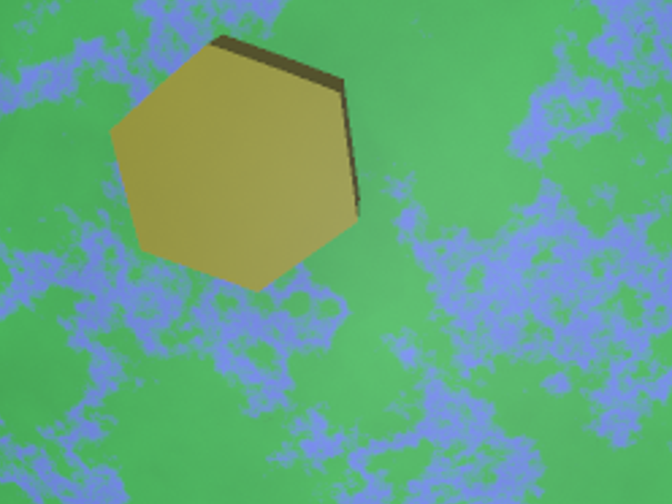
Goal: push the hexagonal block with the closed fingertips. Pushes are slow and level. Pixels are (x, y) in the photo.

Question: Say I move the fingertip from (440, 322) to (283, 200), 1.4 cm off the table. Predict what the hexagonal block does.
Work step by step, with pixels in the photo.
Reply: In the photo, it goes mostly left.
The center of mass is at (239, 163).
The push's line passes through the center of mass.
Pushing left, through the center of mass, slides it with almost no turn.
Answer: It slides along with almost no turn.
